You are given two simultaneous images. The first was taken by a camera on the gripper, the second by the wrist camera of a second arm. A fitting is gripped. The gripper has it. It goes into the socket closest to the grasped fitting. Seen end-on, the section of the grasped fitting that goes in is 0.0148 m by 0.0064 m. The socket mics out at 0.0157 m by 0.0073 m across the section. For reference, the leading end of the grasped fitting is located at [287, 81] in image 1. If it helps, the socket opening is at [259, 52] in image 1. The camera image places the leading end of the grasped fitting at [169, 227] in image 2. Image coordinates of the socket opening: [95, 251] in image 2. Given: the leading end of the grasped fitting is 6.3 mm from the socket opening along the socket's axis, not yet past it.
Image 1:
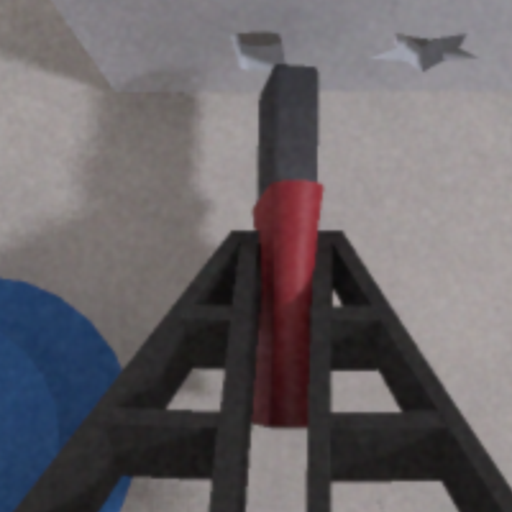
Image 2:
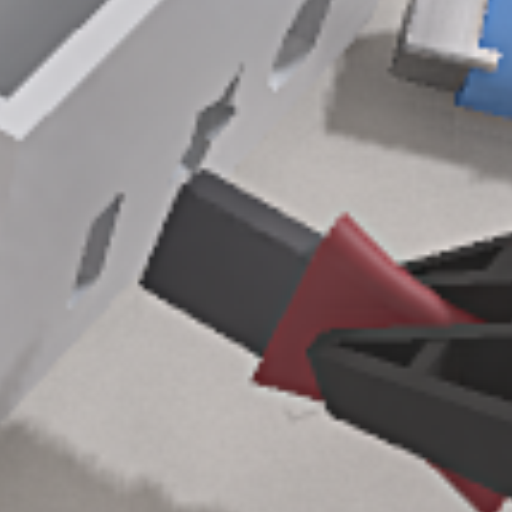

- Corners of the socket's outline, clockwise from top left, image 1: [229, 32], [280, 32], [286, 69], [241, 70]
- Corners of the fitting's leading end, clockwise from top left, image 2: [178, 188], [203, 167], [161, 264], [137, 285]
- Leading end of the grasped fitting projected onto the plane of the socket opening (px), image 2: [124, 202]
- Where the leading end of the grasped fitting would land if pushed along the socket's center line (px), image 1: [288, 41]
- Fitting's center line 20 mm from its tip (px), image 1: [285, 217]

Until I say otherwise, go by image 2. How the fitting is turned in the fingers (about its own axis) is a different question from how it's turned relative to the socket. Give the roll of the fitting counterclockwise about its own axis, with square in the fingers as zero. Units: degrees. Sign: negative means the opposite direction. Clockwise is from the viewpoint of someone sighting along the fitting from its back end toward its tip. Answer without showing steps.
-13.6

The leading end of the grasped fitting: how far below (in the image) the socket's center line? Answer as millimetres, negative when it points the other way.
-6.5

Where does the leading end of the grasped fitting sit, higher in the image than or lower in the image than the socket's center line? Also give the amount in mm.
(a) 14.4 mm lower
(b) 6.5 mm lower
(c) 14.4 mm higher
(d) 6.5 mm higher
d

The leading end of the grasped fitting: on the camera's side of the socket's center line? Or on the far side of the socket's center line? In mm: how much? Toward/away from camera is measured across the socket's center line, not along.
0.1 mm to the camera's side

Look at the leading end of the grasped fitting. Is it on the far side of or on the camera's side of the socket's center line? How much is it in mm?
0.1 mm to the camera's side
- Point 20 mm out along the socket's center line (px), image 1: [256, 180]
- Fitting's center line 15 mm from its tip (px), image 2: [279, 290]
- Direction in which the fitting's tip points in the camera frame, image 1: [-0.01, -0.95, 0.31]

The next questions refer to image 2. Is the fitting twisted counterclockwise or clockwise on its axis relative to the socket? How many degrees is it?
13.6 degrees clockwise

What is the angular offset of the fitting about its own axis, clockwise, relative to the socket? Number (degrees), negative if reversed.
13.6
